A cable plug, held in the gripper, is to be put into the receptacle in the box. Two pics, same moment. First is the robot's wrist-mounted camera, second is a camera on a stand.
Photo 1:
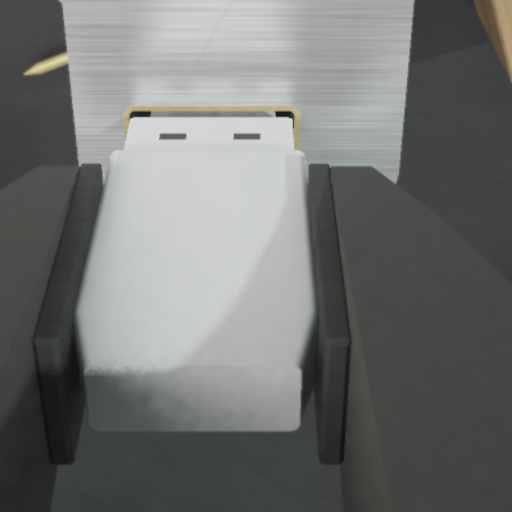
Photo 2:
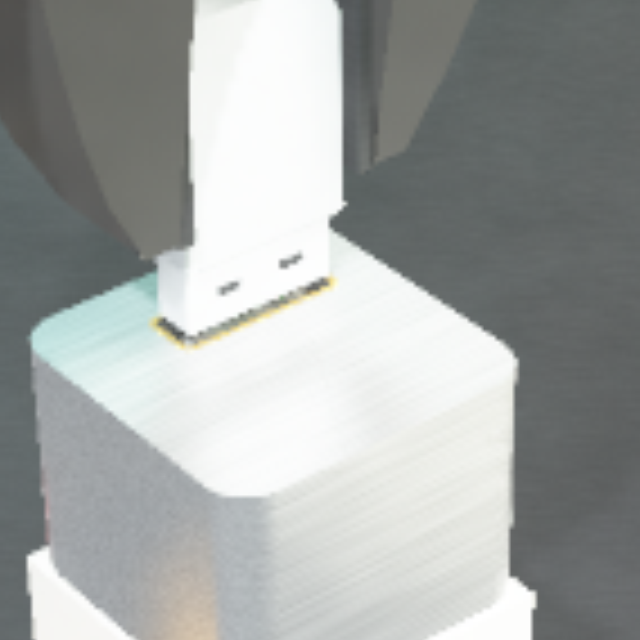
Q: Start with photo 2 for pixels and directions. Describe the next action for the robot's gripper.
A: It's lined up and straight, so push it straight in.
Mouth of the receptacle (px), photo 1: [212, 132]
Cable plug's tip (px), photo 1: [211, 137]
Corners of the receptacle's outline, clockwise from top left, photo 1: [128, 110], [294, 110], [293, 154], [132, 154]
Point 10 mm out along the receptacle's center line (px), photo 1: [209, 177]
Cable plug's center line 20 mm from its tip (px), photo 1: [205, 235]
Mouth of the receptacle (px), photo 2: [244, 302]
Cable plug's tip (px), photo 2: [245, 294]
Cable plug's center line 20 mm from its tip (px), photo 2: [240, 156]
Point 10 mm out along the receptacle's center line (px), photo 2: [241, 235]
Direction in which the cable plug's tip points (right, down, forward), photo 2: [0.03, 0.79, 0.61]
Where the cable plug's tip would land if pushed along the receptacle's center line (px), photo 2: [245, 303]
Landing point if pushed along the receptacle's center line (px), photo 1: [212, 131]

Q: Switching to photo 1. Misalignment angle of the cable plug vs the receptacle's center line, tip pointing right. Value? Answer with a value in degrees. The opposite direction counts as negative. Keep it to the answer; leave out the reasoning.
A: 0
